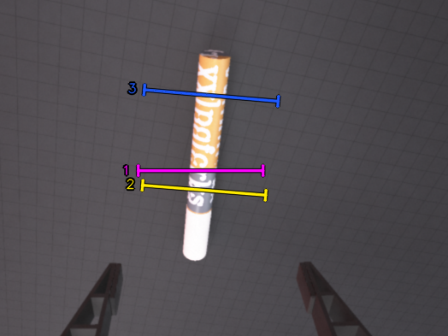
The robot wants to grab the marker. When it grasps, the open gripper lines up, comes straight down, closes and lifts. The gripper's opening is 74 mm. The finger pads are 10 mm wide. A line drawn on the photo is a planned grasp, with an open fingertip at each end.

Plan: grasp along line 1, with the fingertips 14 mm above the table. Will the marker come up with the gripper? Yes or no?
No
